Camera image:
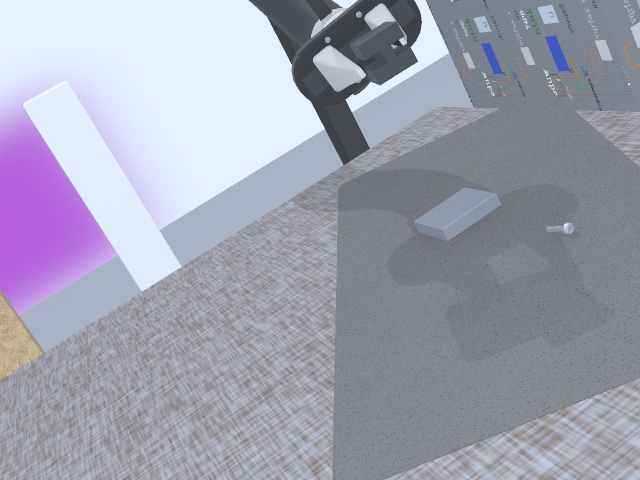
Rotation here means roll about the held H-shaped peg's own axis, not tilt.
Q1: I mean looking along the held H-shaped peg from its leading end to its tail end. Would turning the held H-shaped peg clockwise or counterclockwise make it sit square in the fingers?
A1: Counterclockwise
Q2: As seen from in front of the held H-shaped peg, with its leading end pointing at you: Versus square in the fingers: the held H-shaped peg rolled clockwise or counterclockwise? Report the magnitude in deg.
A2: Clockwise, 7.0°
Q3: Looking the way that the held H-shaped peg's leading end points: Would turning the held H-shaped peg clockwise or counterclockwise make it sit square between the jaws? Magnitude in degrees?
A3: Clockwise, 7.0°
